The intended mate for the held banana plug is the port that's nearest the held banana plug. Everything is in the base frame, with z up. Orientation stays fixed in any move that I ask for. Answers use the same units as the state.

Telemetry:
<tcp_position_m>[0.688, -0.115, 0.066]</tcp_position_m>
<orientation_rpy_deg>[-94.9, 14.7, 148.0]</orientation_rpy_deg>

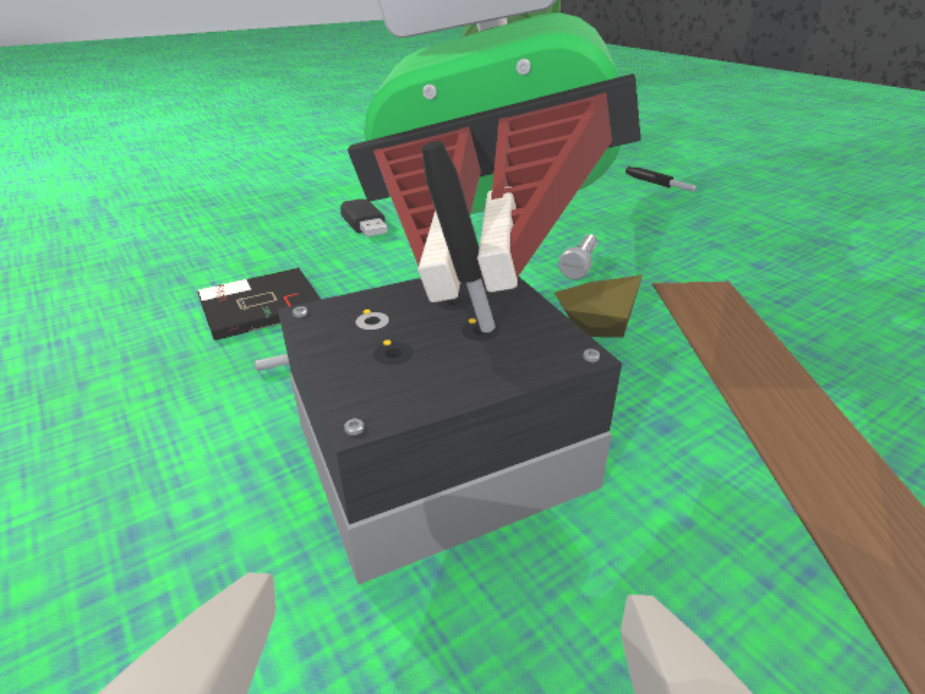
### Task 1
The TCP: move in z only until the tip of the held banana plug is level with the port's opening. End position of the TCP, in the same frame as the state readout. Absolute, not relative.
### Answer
[0.688, -0.115, 0.065]
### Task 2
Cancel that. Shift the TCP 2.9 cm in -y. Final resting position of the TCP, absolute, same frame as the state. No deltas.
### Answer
[0.688, -0.144, 0.066]
